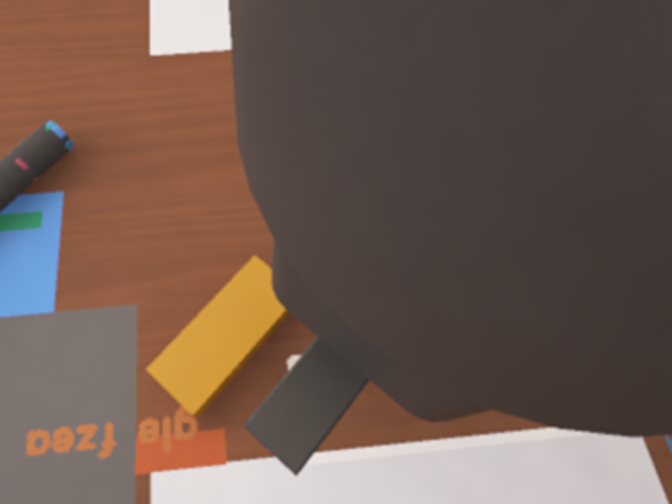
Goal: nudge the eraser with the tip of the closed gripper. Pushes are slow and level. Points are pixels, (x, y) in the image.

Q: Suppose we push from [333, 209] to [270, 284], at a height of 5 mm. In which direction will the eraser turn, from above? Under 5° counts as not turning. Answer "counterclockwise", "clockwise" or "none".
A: none
